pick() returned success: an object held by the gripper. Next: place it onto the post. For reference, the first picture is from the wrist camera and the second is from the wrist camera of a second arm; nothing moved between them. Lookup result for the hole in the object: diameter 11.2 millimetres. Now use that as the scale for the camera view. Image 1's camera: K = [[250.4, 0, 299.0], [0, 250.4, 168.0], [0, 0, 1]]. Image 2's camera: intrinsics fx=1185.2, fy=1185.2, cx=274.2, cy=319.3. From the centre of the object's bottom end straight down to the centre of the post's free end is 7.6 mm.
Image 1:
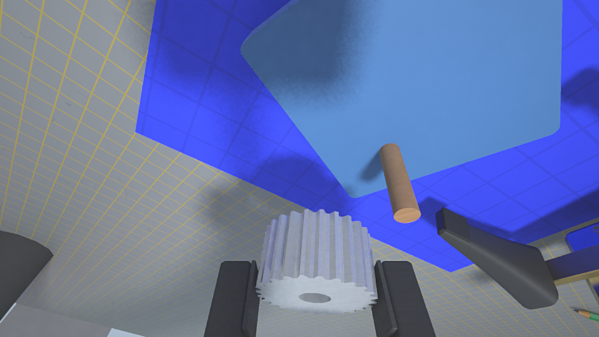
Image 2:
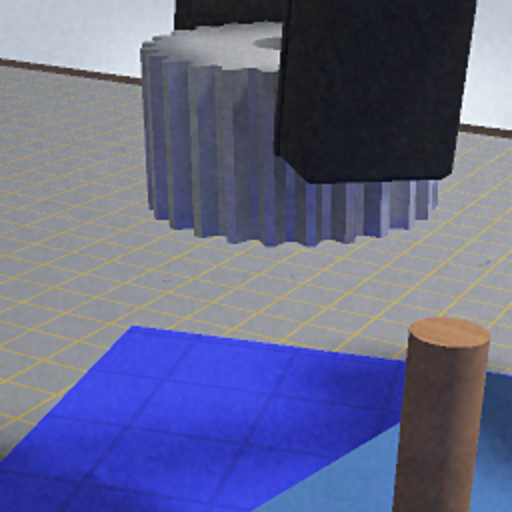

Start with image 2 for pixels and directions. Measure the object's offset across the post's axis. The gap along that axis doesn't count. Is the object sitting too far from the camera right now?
Yes
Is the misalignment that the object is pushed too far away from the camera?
Yes
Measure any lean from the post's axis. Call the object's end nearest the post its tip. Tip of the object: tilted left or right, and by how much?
Right by 3.2°
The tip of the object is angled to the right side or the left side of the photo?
It is angled to the right side.
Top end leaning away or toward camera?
toward
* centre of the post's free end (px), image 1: (407, 215)
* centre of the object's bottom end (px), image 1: (316, 238)
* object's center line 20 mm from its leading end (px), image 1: (315, 290)
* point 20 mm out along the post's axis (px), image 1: (420, 264)
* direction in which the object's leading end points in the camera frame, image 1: [0.08, -0.73, 0.68]
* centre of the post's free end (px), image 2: (449, 331)
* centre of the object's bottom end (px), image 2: (293, 200)
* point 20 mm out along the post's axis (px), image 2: (466, 175)
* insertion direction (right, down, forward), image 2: [-0.05, 0.93, 0.36]
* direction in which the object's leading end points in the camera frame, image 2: [0.01, 0.92, 0.38]
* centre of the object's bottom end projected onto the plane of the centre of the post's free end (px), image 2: (290, 249)
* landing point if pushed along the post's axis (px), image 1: (317, 222)
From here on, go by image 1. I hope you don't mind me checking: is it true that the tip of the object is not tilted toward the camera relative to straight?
No
